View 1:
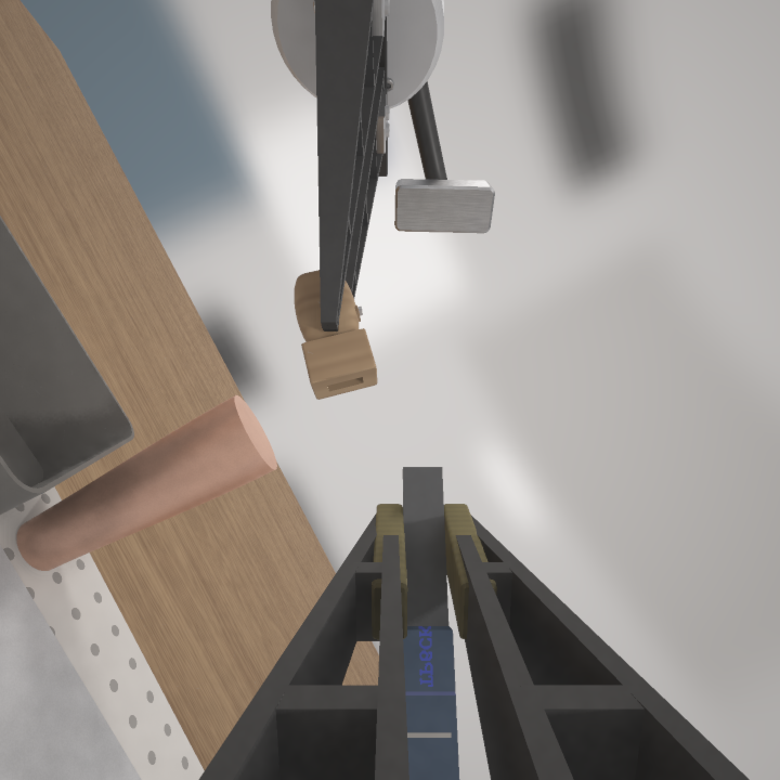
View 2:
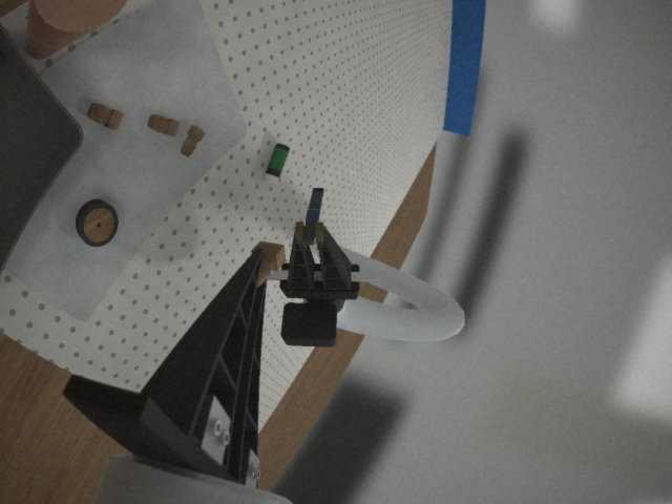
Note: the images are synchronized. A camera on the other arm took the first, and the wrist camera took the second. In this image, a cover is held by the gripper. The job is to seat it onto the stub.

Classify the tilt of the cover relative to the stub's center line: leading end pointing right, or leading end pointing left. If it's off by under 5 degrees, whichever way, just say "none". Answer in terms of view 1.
Right
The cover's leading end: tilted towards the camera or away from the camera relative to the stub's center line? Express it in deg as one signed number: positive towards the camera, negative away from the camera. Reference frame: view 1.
1
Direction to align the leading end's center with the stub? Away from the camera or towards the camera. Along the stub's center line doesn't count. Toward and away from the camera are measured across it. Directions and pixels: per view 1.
Towards
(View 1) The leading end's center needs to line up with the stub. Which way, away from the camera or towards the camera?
Towards
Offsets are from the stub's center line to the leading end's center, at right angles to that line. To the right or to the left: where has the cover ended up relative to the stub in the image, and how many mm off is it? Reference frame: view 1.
To the left, 18.8 mm
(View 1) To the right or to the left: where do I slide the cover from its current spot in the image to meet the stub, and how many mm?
To the right, 18.8 mm
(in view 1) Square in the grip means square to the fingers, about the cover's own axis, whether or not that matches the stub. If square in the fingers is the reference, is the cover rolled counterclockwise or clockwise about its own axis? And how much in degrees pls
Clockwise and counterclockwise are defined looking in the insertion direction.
0 degrees
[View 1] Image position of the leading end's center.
x=345, y=384
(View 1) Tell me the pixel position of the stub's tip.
x=422, y=468
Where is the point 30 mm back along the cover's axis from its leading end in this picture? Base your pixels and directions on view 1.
x=321, y=292
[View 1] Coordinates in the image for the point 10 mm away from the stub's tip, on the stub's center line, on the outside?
x=421, y=425
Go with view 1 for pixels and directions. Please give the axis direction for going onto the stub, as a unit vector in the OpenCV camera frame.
[0.00, 0.93, -0.37]
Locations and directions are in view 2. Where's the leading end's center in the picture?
x=273, y=250
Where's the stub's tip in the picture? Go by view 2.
x=307, y=243
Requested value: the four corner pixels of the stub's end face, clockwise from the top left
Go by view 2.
x=301, y=240, x=313, y=241, x=313, y=245, x=301, y=244
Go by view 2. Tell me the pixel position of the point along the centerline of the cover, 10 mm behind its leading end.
x=265, y=259
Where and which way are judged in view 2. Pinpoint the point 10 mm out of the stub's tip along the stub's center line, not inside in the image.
x=306, y=250
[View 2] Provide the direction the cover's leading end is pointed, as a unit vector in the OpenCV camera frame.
[0.30, -0.52, 0.80]
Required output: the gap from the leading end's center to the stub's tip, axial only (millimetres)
24.4 mm
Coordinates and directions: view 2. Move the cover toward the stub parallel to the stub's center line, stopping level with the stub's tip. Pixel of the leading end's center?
x=280, y=231
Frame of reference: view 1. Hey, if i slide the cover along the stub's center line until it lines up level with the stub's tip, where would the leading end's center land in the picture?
x=342, y=476
